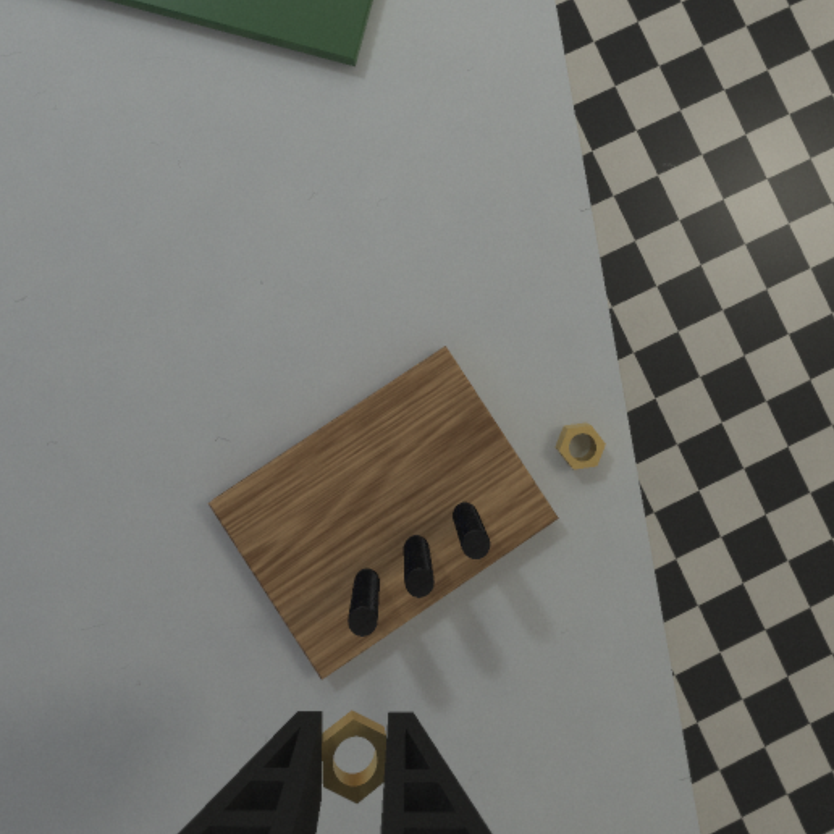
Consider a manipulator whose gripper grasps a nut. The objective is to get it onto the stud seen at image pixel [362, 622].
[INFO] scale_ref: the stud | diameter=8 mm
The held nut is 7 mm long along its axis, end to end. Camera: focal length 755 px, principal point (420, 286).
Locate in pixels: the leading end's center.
(353, 749)

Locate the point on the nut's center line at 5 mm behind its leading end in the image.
(354, 758)

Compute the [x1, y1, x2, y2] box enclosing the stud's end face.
[348, 607, 377, 636]

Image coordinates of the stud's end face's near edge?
(364, 607)

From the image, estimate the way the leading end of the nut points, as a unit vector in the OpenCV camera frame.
[-0.13, 0.25, 0.96]

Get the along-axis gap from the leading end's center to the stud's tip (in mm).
44 mm

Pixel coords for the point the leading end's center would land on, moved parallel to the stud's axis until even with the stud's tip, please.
(362, 654)

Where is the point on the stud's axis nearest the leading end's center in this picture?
(353, 707)

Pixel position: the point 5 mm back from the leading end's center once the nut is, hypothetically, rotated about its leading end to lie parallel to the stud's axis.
(352, 763)

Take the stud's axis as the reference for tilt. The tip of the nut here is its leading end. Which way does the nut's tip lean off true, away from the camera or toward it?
Away

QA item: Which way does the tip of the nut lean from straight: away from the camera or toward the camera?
The tip leans 12° away from the camera.

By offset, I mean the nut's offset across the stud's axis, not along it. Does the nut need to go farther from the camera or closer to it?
Closer to the camera, by 8 mm.

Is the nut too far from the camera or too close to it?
Too far from the camera, by 8 mm.

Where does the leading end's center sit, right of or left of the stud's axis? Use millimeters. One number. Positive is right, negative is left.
+1

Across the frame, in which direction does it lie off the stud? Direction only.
right
